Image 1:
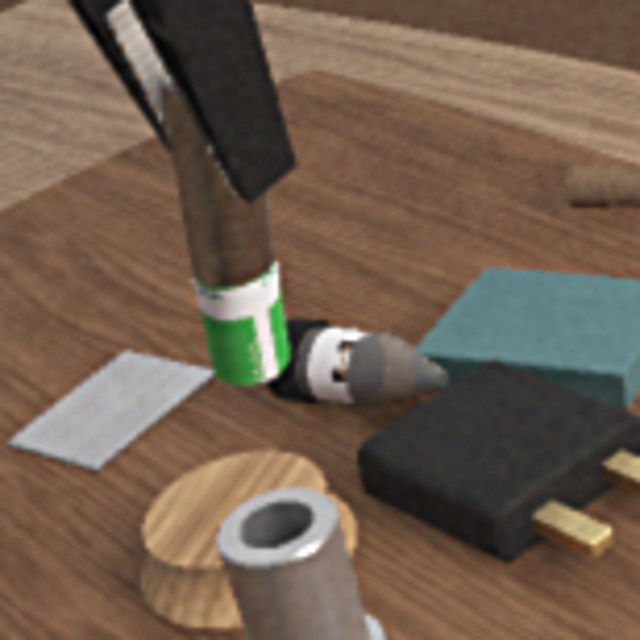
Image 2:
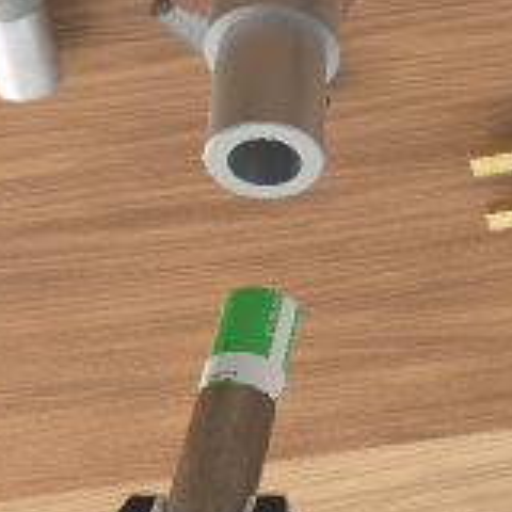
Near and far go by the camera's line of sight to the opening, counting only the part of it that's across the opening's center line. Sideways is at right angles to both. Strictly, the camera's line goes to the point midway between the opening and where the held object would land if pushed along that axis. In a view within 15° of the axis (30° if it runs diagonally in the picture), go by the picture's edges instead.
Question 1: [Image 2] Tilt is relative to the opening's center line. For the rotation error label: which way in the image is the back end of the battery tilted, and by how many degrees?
Left, 9°
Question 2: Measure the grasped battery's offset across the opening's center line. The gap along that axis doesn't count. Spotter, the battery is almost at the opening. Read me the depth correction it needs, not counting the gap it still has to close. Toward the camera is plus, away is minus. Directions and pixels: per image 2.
+2.8 mm
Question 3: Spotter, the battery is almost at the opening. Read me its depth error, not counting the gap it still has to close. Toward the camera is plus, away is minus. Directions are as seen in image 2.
-2.8 mm
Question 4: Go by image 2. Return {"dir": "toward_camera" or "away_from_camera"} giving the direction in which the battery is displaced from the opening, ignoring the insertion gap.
{"dir": "away_from_camera"}
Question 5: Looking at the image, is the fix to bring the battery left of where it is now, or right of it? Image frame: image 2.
The fix is to bring it left.
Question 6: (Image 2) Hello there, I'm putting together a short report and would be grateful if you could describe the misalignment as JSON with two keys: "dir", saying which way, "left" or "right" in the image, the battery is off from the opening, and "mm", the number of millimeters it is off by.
{"dir": "right", "mm": 1.2}
